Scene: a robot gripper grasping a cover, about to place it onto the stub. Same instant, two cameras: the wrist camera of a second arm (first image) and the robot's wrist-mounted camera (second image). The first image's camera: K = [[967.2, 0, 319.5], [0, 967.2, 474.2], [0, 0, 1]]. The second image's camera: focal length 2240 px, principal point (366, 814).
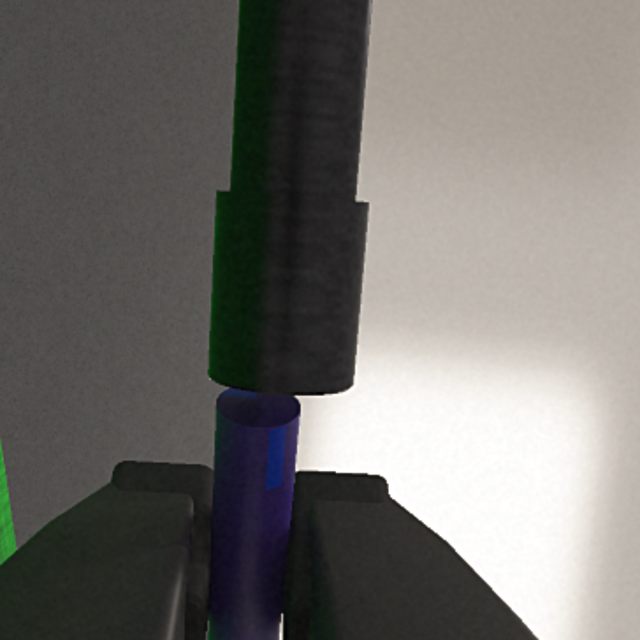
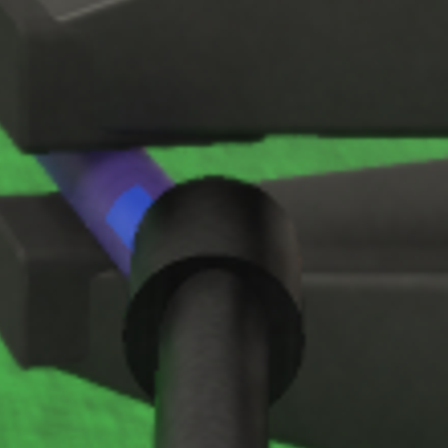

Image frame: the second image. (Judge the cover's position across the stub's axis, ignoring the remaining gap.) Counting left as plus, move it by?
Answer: 2 mm
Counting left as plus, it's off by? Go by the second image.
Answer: -2 mm
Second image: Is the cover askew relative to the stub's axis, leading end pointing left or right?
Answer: Right
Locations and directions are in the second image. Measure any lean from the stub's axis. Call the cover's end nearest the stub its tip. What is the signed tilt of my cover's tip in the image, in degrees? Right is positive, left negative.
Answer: 20°
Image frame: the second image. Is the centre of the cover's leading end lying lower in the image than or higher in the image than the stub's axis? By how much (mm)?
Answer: Higher, 1 mm
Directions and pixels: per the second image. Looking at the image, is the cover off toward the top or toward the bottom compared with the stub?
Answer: It's off toward the top of the image.
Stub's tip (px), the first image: (258, 404)
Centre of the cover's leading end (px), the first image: (280, 382)
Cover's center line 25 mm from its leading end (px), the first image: (302, 52)
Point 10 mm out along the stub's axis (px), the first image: (265, 296)
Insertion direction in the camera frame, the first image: [-0.09, 0.82, 0.57]
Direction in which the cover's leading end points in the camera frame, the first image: [-0.08, 0.96, 0.26]
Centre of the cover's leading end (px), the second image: (216, 256)
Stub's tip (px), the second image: (177, 262)
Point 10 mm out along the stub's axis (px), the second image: (223, 318)
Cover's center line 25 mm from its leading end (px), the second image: (212, 409)
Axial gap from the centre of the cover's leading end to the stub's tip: 3 mm
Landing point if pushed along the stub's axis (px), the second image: (201, 238)
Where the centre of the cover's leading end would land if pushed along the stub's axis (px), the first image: (278, 416)
